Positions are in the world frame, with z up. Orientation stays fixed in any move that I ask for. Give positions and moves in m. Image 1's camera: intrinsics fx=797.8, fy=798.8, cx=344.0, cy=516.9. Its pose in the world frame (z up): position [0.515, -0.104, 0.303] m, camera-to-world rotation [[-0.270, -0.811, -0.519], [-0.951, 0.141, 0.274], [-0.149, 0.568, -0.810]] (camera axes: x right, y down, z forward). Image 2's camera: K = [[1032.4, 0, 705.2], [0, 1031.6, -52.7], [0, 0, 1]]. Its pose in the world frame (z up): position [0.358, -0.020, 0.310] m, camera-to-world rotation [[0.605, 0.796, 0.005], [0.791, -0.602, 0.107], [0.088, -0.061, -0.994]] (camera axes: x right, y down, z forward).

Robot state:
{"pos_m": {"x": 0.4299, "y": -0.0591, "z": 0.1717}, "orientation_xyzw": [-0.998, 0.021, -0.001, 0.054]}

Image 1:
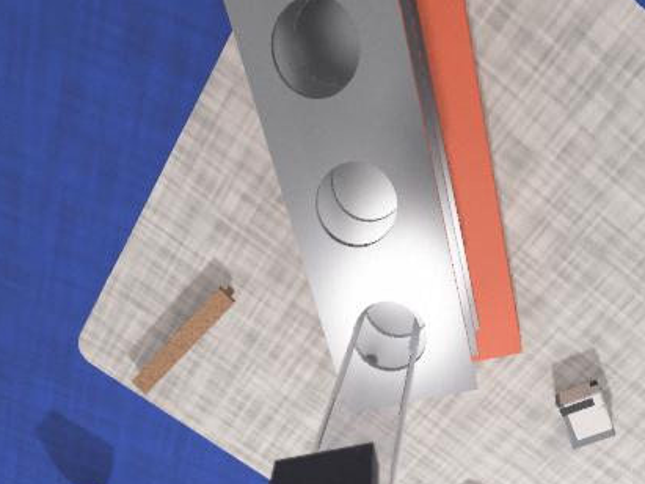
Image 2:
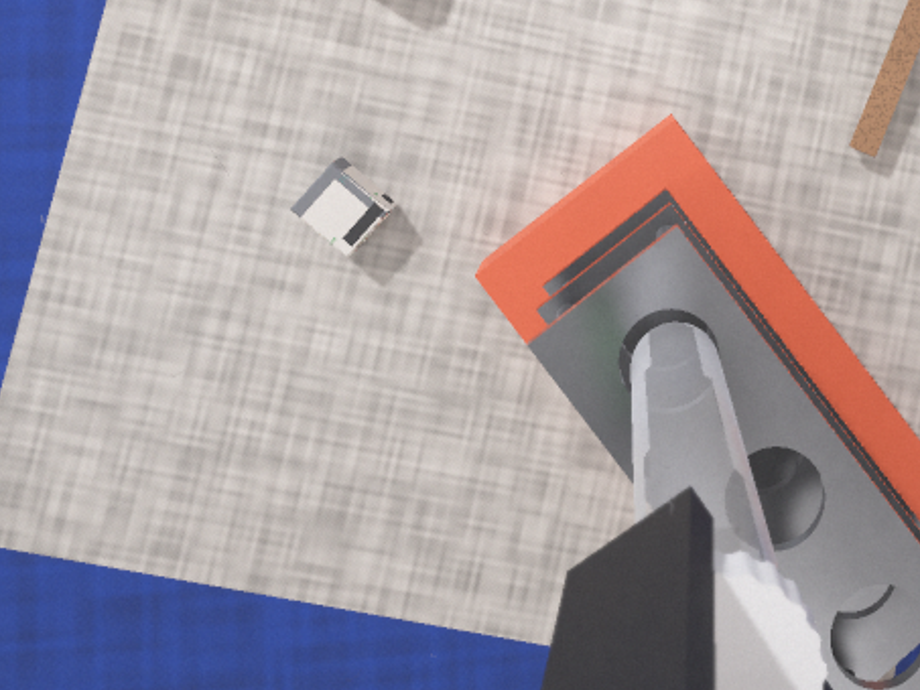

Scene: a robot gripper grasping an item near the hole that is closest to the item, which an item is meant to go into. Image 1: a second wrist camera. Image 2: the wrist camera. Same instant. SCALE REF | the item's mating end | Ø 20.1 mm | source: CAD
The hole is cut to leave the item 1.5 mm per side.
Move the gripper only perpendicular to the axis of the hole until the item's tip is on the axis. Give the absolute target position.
{"x": 0.4283, "y": -0.0594, "z": 0.1717}

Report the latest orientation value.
[-0.998, 0.021, -0.001, 0.054]
